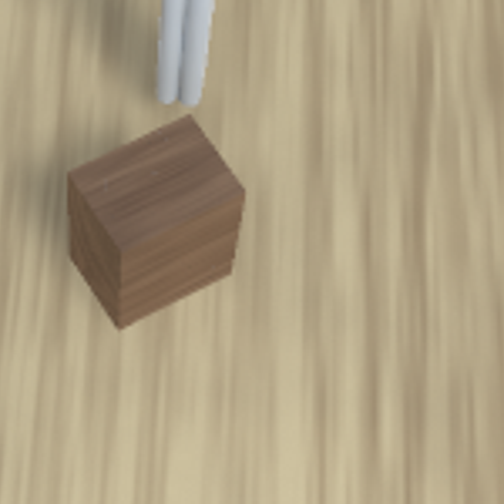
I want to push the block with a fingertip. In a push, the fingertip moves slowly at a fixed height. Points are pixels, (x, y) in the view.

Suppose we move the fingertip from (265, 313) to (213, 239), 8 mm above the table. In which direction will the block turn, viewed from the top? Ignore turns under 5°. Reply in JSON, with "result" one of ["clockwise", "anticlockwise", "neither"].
{"result": "anticlockwise"}

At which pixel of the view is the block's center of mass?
(153, 225)

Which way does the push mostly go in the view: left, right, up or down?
up
